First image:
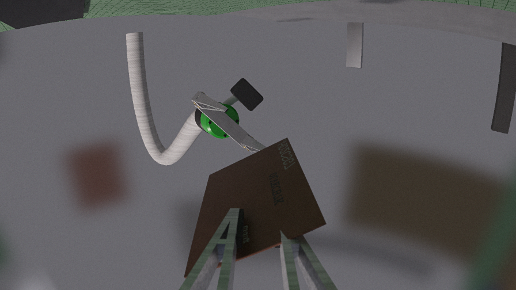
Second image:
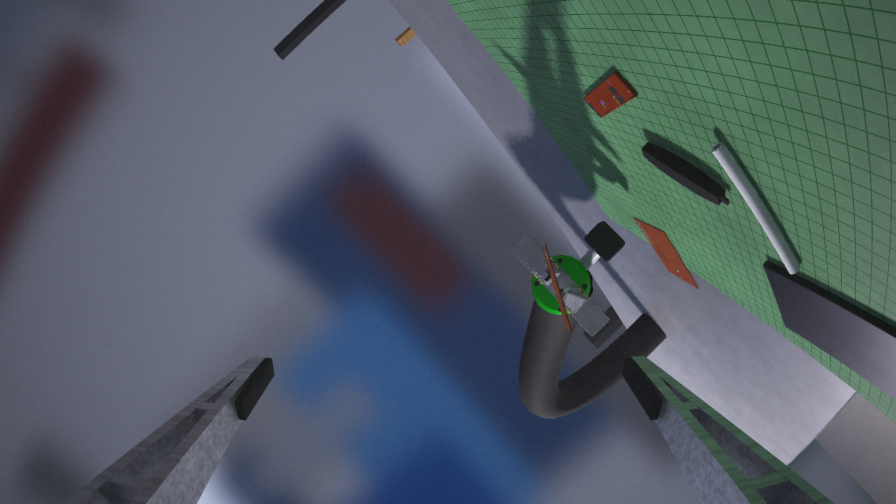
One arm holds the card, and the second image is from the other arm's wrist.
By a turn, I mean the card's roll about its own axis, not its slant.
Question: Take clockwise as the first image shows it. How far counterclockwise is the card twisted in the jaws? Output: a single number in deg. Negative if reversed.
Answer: 27
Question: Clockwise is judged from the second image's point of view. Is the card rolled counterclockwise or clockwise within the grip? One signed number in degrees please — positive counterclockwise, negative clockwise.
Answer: -27
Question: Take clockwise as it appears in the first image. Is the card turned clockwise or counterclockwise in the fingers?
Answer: counterclockwise
